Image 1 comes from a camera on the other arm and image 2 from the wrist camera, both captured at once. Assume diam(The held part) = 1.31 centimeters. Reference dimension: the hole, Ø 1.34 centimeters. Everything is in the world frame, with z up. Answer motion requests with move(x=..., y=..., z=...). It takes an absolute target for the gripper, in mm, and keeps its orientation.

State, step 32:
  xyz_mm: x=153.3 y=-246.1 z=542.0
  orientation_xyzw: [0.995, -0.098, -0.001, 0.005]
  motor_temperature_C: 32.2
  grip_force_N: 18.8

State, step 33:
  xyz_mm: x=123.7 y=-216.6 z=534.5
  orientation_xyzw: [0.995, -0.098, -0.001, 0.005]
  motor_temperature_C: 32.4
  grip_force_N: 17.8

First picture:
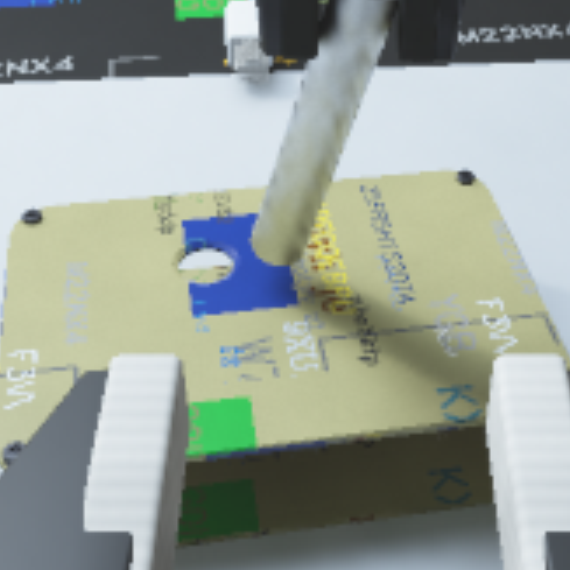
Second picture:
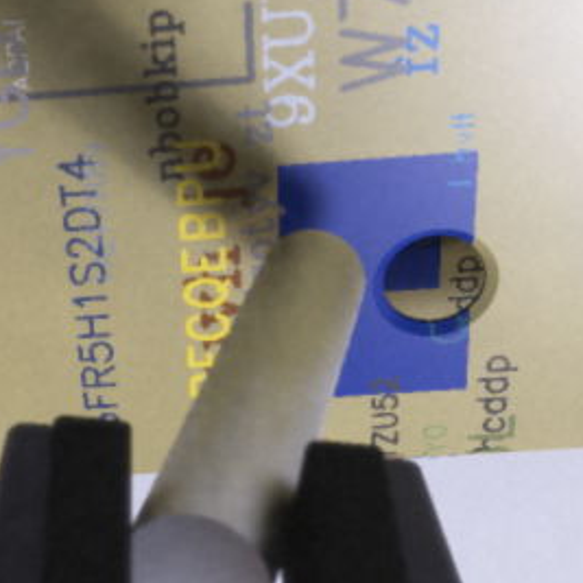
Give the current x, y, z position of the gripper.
x=123.7 y=-216.6 z=534.5

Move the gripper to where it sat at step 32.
move(x=153.3, y=-246.1, z=542.0)
